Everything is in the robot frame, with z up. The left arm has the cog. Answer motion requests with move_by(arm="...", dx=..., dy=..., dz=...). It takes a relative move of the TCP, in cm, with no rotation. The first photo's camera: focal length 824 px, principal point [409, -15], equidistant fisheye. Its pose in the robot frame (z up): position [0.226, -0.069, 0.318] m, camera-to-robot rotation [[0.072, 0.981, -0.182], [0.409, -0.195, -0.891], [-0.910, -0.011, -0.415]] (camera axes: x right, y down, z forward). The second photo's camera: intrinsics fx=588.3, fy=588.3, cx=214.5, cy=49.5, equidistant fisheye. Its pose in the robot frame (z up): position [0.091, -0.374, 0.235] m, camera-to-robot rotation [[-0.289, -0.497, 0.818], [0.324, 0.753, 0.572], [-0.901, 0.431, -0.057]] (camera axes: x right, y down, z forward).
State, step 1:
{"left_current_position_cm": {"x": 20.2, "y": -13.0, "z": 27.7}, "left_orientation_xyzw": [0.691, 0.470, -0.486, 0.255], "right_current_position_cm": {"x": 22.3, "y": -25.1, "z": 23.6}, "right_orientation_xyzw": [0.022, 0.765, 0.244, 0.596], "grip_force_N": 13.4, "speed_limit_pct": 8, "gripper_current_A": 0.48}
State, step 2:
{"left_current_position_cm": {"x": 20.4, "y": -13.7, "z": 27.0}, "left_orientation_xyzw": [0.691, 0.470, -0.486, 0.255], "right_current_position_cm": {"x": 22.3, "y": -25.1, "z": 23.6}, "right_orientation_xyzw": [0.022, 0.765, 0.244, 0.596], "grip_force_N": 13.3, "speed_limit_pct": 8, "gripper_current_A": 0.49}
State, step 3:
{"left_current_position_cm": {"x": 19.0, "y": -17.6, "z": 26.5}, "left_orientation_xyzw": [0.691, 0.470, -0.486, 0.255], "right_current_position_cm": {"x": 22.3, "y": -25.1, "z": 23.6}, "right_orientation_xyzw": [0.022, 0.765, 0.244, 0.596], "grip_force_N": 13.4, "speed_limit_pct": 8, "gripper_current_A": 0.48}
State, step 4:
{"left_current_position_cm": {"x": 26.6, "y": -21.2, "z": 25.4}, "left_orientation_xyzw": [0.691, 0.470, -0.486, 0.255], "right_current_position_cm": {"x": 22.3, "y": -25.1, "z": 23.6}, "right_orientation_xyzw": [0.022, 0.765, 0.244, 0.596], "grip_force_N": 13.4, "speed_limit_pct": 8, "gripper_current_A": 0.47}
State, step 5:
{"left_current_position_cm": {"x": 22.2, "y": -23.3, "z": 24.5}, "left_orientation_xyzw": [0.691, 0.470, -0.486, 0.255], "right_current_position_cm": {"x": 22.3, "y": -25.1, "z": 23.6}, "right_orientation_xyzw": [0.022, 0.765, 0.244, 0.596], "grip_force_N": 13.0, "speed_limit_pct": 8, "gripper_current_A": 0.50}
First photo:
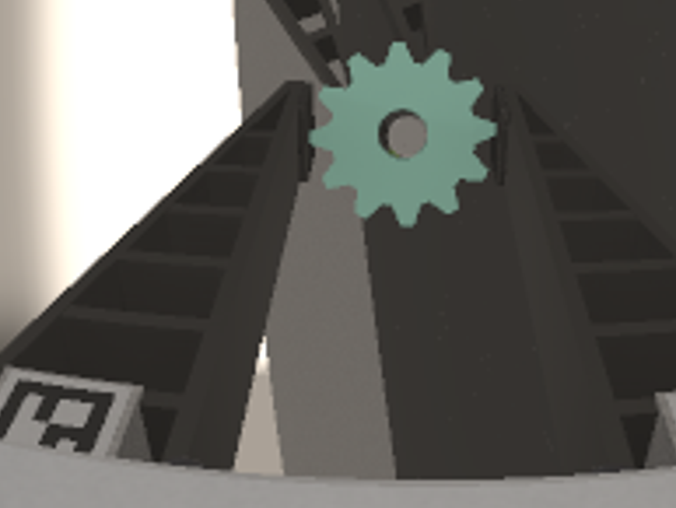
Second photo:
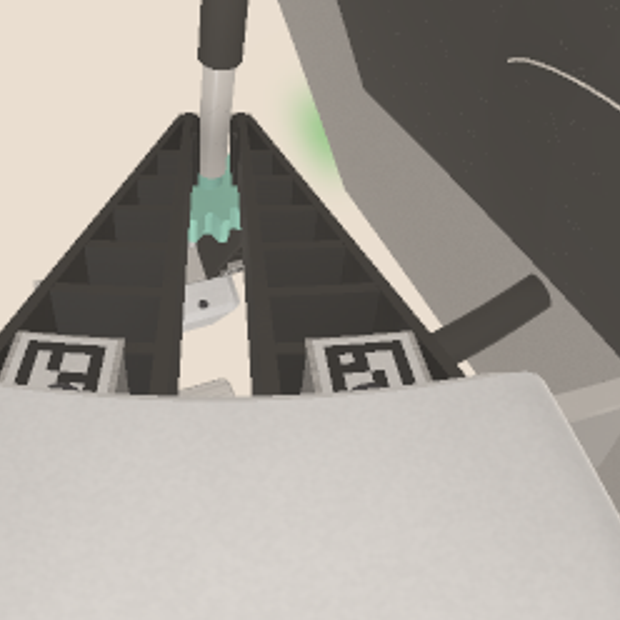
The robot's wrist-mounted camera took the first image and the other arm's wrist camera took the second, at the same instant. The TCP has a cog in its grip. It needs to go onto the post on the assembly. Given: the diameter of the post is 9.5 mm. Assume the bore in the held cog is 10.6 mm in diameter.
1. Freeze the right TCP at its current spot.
move_by(arm="right", dx=0.0, dy=0.0, dz=0.0)

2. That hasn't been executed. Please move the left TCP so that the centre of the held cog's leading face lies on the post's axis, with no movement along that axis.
move_by(arm="left", dx=0.1, dy=0.1, dz=-0.1)
